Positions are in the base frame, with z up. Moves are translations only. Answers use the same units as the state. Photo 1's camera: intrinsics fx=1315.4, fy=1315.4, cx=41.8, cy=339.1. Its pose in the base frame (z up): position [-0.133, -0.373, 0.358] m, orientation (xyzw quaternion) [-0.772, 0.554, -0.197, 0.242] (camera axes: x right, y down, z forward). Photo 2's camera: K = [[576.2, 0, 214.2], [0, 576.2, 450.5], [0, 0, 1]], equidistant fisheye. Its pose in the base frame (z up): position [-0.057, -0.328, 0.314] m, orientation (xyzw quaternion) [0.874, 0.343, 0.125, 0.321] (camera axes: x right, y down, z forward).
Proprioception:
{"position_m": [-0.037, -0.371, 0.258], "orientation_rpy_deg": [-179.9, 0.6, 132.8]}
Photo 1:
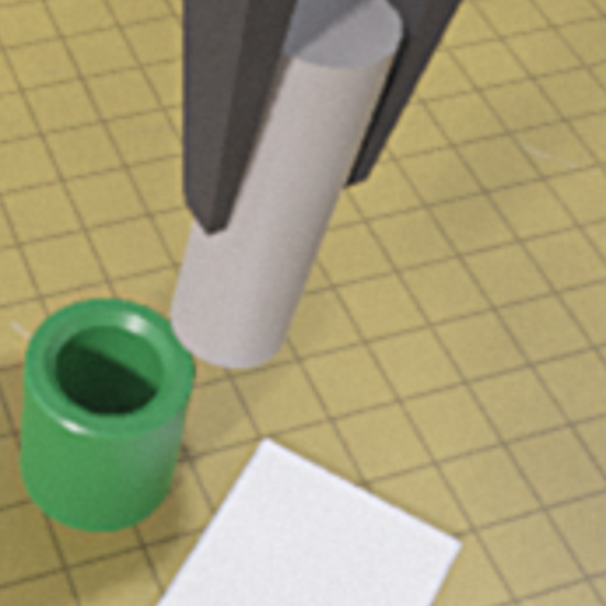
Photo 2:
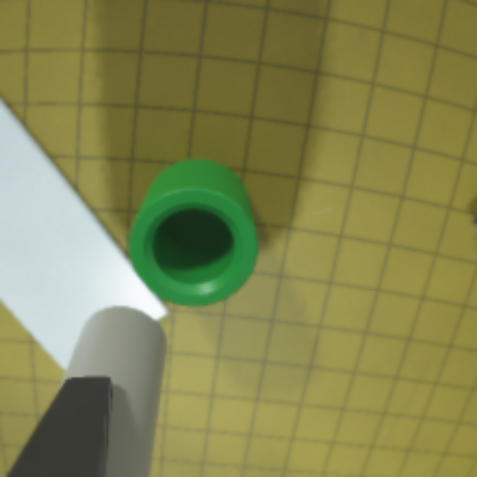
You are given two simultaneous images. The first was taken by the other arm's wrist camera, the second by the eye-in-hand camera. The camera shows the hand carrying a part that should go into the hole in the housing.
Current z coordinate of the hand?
0.258 m
